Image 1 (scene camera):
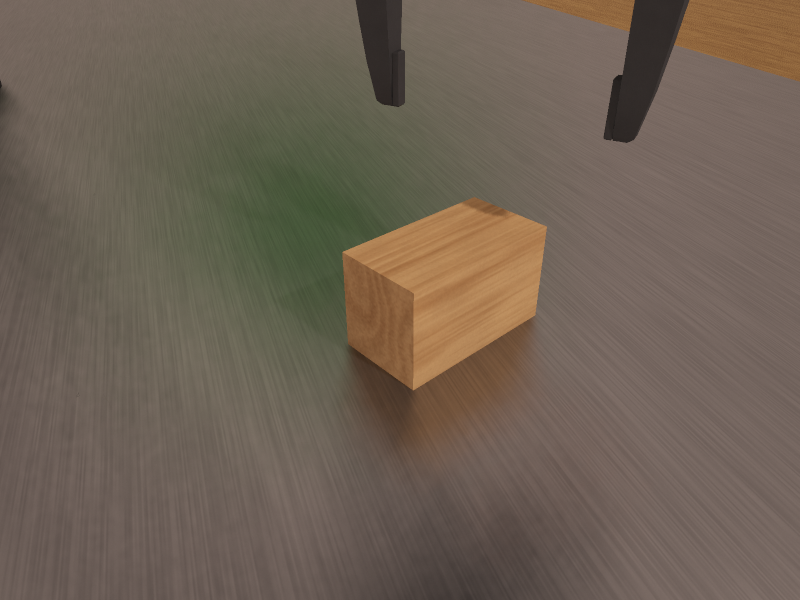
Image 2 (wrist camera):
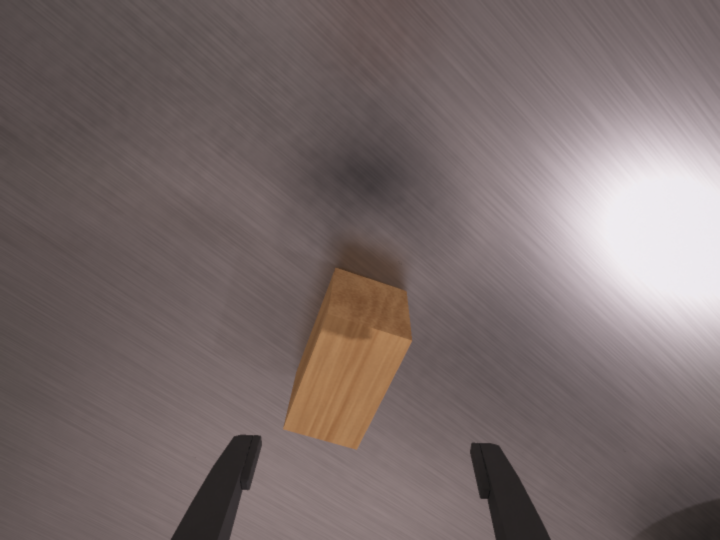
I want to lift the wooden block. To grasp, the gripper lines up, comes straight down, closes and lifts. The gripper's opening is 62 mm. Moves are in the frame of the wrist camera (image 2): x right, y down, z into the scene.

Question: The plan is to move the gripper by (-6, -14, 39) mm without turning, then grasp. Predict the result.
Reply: It's held firmly, and lifts cleanly.

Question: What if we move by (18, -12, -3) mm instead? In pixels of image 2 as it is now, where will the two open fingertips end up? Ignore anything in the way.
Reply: (320, 400) and (533, 407)

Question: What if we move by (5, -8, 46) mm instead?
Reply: (299, 376) and (455, 381)

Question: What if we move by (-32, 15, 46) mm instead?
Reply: (205, 434) and (361, 440)

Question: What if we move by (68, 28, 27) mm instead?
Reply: (467, 489) and (643, 496)

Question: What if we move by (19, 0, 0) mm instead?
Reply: (326, 439) and (535, 446)
